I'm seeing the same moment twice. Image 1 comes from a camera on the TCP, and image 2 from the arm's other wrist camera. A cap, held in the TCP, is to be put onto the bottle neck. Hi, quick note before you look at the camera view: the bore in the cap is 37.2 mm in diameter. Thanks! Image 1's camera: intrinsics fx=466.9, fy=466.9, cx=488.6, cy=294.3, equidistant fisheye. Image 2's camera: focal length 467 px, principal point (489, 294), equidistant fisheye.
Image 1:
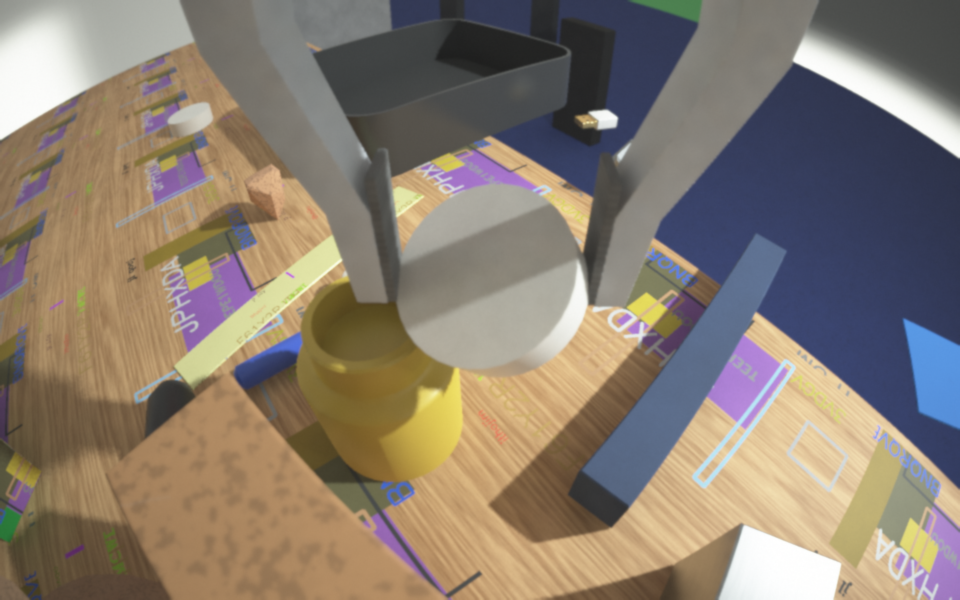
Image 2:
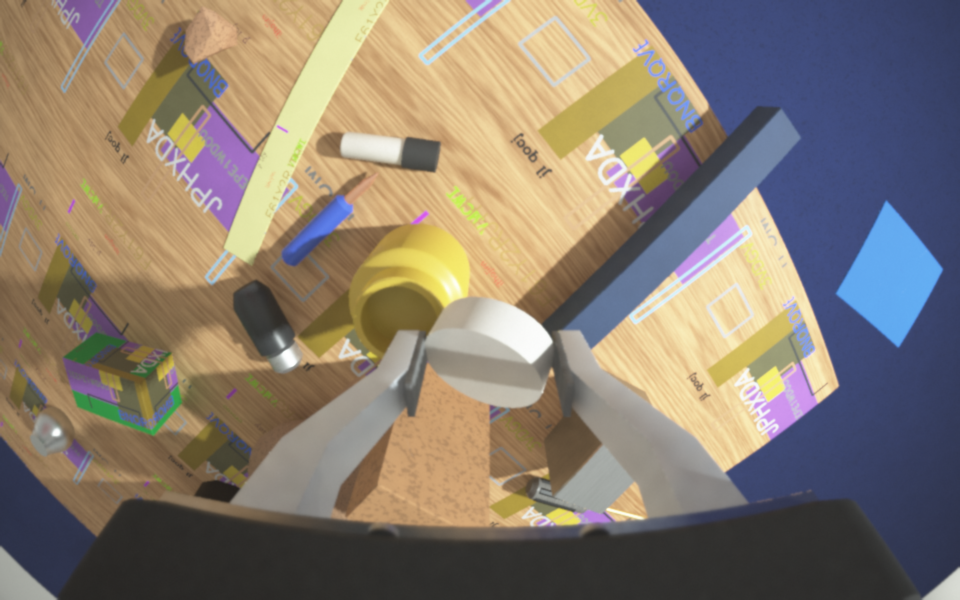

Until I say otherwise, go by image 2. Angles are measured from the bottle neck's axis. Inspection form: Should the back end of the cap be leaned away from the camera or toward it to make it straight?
The back end should be leaned 30° toward the camera.
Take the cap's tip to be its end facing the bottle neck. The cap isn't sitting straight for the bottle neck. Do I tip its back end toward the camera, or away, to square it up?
Toward
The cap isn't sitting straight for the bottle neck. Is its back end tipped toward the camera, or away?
Away
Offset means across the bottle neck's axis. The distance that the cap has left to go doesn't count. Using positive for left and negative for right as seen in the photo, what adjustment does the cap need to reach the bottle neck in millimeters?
+35.5 mm
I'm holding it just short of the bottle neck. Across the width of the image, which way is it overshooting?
To the right.
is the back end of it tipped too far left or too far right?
left
